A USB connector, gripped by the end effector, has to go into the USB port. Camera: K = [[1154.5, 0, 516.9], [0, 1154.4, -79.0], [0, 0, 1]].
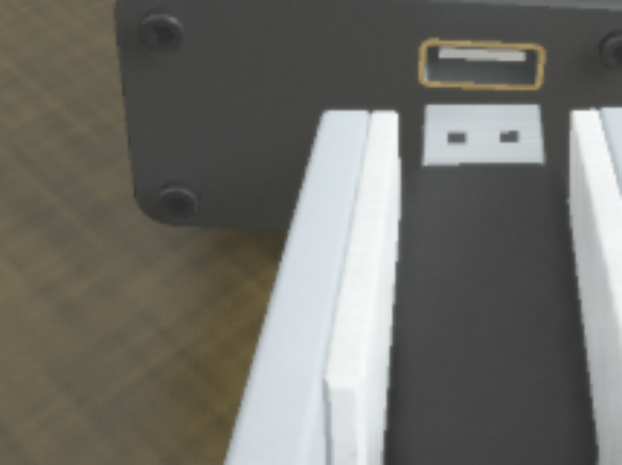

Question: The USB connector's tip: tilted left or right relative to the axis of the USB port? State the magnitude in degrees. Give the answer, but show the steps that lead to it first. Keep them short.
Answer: Tip at (482, 120)
30 mm back along its center line: (487, 345)
If it were straight, that would be at (484, 358)
The difference has a component of 3.2 px right
At about 12.13 px/mm, that's 3.2 / 12.13 = 0.3 mm
Its back end leans asin(0.3 / 30) = 1° that way, so its tip points left
Final answer: 1° left
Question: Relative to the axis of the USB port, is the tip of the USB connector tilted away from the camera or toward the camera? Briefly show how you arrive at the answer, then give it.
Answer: If it were straight, the USB connector would be seen about 40° from end-on
It's seen about 37° from end-on
Its back end leans 40 - 37 = 3° toward the camera, so its tip points away from the camera
Final answer: Away
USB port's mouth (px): (481, 65)
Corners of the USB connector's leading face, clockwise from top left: (424, 103), (539, 102), (538, 136), (425, 138)
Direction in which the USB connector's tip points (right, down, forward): [-0.04, -0.46, 0.88]
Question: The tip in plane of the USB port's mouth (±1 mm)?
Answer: No
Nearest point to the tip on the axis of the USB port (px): (482, 122)
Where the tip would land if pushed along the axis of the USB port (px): (481, 63)
